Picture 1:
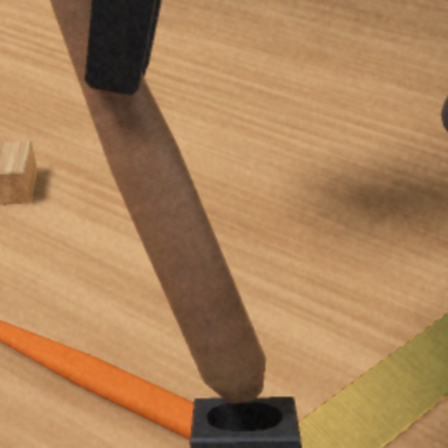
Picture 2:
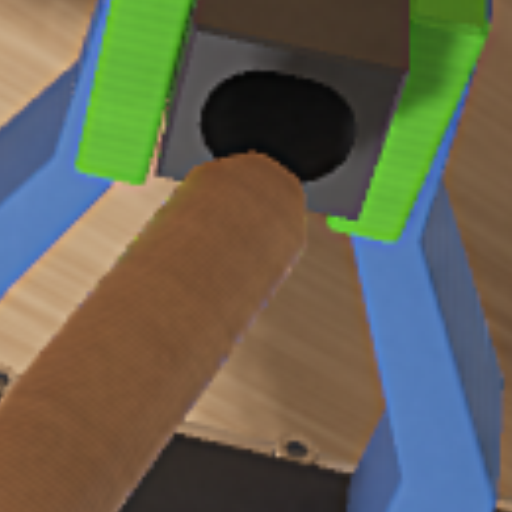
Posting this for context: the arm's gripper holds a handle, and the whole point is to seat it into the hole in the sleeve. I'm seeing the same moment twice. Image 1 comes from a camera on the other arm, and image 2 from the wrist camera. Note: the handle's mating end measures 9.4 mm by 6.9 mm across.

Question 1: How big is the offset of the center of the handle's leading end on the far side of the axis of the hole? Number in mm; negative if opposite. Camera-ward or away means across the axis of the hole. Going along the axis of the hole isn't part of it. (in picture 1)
-2.0

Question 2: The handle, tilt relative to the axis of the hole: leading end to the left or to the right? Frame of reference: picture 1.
Right

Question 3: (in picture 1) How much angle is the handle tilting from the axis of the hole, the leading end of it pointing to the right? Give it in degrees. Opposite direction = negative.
19.1

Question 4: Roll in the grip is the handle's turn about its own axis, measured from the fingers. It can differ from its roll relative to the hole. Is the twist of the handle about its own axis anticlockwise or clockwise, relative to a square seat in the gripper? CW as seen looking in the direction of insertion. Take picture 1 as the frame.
Clockwise

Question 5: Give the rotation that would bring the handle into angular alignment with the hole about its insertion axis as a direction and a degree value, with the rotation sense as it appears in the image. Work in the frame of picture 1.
anticlockwise 16.0 deg

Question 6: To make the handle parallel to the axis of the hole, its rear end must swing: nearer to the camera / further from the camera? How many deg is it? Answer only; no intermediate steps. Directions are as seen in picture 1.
8.3 degrees further
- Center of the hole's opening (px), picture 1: [244, 416]
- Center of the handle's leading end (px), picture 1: [244, 392]
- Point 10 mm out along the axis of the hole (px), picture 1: [242, 347]
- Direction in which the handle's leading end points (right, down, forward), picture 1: [0.37, 0.90, 0.23]
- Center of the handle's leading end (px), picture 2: [267, 185]
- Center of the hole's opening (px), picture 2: [277, 127]
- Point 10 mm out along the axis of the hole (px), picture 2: [269, 203]
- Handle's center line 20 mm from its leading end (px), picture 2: [135, 355]
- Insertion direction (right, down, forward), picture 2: [0.20, -0.60, 0.77]
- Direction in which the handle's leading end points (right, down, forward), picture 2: [0.52, -0.59, 0.61]
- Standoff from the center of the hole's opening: 4.5 mm
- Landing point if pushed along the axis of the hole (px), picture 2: [270, 152]
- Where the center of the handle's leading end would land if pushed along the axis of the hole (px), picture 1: [245, 423]
